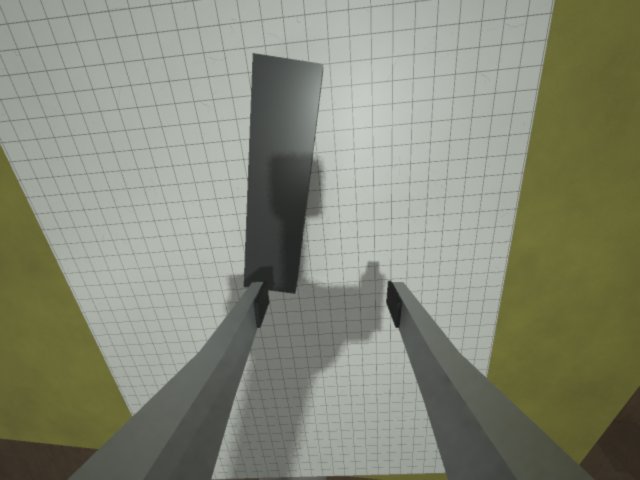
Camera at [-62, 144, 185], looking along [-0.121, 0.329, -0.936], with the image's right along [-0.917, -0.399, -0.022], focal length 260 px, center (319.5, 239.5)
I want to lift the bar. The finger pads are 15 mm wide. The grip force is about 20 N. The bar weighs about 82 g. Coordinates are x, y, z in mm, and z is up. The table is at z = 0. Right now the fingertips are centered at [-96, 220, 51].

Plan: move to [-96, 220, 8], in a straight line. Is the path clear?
No.
